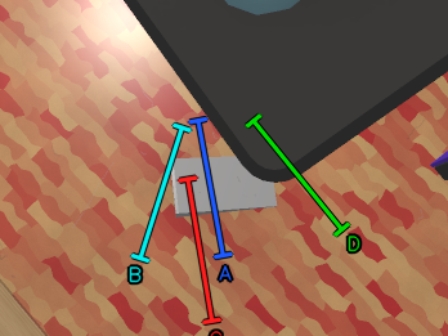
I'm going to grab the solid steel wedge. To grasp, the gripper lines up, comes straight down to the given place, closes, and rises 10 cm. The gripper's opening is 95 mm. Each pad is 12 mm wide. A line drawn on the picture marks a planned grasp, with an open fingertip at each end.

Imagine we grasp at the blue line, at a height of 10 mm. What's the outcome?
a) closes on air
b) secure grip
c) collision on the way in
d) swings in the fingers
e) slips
b
